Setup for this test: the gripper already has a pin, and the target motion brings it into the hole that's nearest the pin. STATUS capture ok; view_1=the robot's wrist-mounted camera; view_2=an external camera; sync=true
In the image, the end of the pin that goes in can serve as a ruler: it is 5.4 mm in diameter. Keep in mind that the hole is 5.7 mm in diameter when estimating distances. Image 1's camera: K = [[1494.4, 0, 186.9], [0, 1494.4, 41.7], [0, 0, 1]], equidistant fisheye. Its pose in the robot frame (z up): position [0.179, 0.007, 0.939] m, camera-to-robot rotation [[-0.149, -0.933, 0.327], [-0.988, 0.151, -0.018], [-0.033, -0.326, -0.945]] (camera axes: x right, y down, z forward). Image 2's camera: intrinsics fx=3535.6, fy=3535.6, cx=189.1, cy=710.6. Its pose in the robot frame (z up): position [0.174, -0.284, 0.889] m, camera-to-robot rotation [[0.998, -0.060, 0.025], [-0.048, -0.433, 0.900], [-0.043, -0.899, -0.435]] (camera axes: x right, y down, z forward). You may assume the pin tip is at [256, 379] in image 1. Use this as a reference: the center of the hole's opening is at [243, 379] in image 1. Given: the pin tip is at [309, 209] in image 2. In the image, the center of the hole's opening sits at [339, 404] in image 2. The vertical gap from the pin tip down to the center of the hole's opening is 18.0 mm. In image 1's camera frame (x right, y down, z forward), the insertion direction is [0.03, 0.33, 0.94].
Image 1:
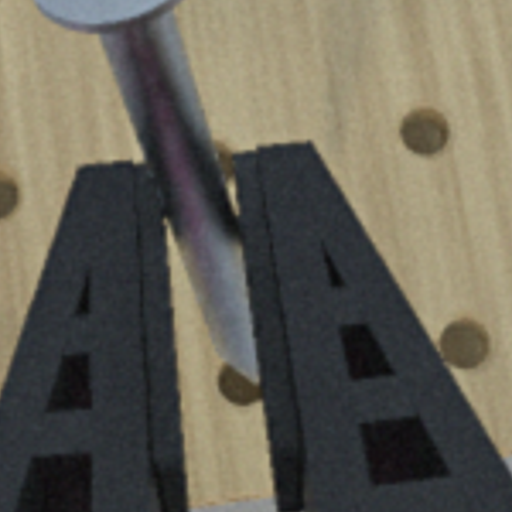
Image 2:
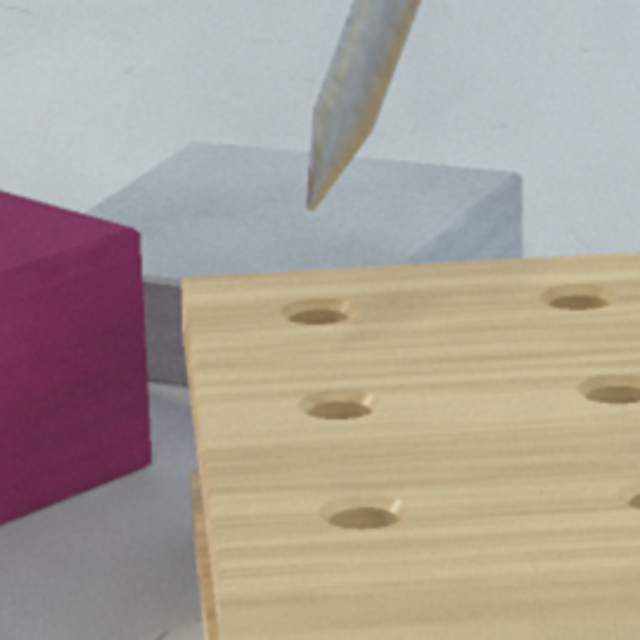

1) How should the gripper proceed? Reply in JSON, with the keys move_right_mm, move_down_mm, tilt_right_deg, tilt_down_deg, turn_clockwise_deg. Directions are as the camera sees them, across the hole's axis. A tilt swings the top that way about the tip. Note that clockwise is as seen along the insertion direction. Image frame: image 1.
{"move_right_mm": -1.2, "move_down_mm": -2.0, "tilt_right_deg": 9, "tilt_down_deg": 21, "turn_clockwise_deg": 0}
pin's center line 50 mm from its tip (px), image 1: [142, 41]
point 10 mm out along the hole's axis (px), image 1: [243, 368]
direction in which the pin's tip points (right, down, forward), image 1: [0.19, 0.64, 0.74]
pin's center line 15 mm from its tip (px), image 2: [372, 40]
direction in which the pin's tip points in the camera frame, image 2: [-0.34, 0.89, 0.29]
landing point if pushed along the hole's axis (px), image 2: [315, 409]
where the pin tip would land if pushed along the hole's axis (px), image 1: [254, 397]
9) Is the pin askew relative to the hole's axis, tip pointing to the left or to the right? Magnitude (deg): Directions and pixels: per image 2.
left, 22°
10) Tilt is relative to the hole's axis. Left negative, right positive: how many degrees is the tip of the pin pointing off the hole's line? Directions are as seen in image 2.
-22°
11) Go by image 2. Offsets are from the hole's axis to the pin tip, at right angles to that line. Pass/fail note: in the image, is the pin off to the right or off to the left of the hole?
Off to the left
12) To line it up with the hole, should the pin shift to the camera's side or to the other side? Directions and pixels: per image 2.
the other side
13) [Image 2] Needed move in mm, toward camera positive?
-1 mm
